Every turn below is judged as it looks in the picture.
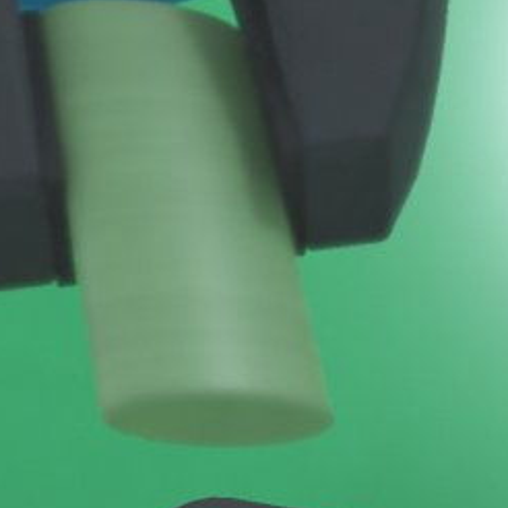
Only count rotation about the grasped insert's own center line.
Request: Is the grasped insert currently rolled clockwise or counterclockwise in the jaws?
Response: clockwise
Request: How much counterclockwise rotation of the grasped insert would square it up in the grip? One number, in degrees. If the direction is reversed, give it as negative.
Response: 17
